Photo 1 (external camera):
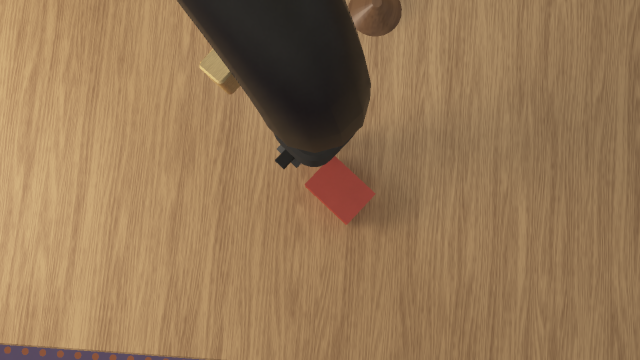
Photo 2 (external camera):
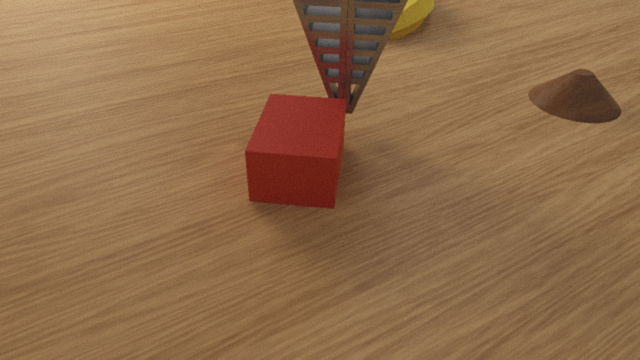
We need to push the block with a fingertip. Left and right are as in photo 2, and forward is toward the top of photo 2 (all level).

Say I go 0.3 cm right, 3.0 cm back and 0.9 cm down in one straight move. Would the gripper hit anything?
Yes
